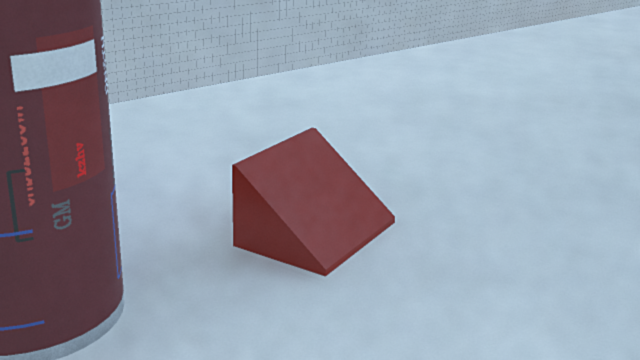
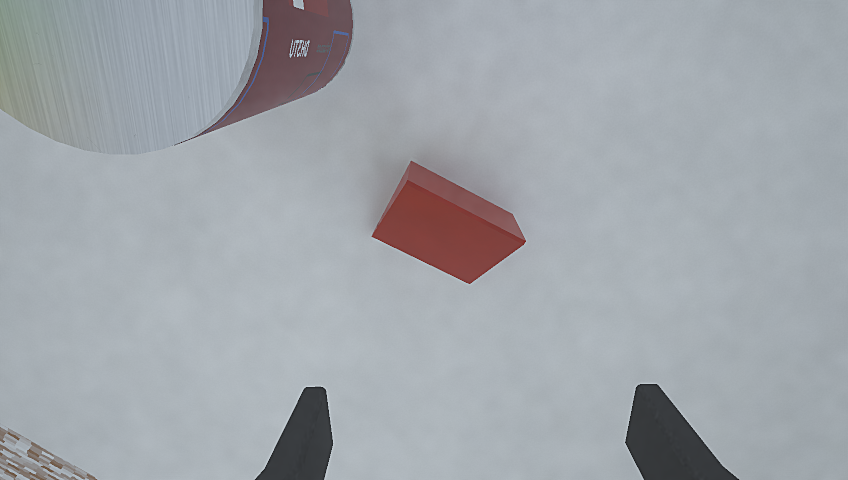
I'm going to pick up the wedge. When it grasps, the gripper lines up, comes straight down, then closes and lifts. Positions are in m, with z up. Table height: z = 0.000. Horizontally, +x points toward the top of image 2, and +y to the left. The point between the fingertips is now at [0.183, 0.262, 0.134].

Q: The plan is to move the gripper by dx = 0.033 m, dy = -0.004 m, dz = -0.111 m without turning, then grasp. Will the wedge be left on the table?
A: Yes.
